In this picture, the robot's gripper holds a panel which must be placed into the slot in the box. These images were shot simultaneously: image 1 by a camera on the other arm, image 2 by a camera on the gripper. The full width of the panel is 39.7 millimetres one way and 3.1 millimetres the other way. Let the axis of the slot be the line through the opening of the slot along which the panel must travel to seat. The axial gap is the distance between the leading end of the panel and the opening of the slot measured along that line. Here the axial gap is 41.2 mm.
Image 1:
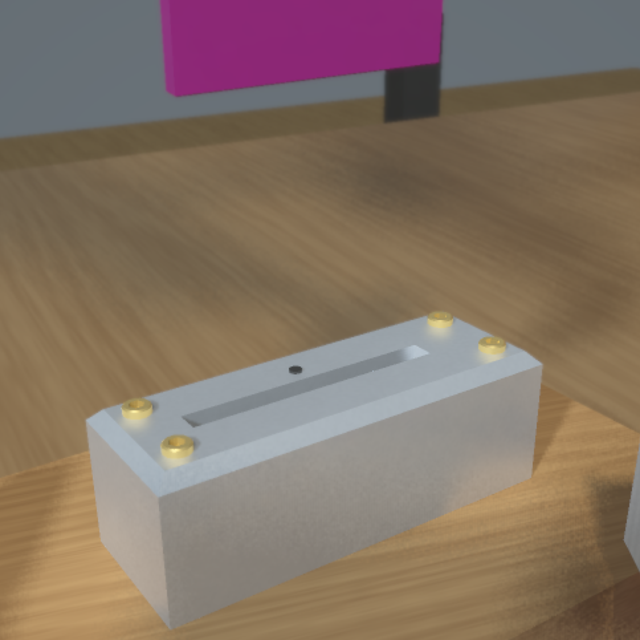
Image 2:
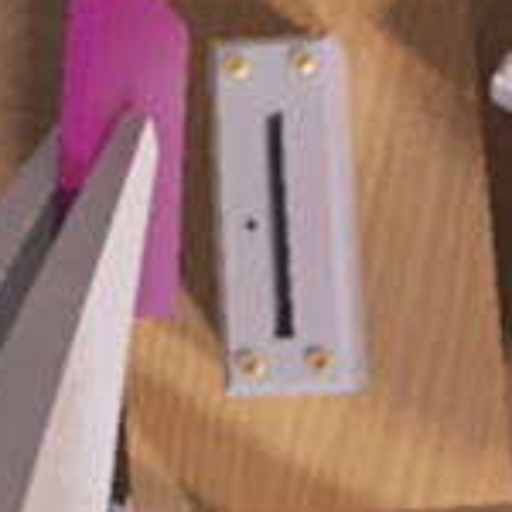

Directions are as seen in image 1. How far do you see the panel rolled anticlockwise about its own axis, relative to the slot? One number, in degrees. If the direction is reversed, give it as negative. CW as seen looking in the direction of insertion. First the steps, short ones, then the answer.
Across its leading end, its midline runs from (170, 95) to (432, 61)
Matched to the slot, that would run from (175, 97) to (426, 59)
So it's rolled about 4° clockwise
Answer: -4
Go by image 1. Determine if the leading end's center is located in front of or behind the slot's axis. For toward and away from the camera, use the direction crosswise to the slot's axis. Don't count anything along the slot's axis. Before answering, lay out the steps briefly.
Leading end at (309, 77), slot at (313, 382)
Gap along the axis ≈ 41.2 mm
Pushed straight in, it lands at (313, 358)
Its miss has a component of 25.0 px away from the viewer
Scale that way ≈ 2.99 px/mm
Offset = 25.0 / 2.99 = 8.4 mm
Answer: Behind
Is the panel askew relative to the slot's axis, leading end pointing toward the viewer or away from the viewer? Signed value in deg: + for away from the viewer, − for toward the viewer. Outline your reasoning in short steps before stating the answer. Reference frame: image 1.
If it were straight, the panel would be seen about 81° from end-on
It's seen about 77° from end-on
Its back end leans 81 - 77 = 4° toward the viewer, so its leading end points away from the viewer
Answer: +4
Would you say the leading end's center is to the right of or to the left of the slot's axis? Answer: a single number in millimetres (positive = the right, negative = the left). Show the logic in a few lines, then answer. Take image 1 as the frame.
Leading end at (309, 77), slot at (313, 382)
Gap along the axis ≈ 41.2 mm
Pushed straight in, it lands at (313, 358)
Its miss has a component of 0.4 px to the right
Scale that way ≈ 6.79 px/mm
Offset = 0.4 / 6.79 = 0.1 mm
Answer: +0.1
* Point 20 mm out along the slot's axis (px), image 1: (311, 250)
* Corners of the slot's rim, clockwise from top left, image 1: (180, 416), (414, 344), (430, 353), (193, 427)
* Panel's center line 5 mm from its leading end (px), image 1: (310, 38)
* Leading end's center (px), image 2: (170, 169)
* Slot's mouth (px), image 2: (277, 224)
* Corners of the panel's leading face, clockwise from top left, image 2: (168, 30), (188, 30), (177, 313), (155, 312)
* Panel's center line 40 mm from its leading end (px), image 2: (81, 123)
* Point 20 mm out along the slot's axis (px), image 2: (253, 214)
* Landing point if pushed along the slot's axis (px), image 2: (237, 200)
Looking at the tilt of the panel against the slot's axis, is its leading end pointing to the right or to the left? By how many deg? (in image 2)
Left, 3°
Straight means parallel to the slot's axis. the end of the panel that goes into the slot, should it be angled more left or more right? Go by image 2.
right
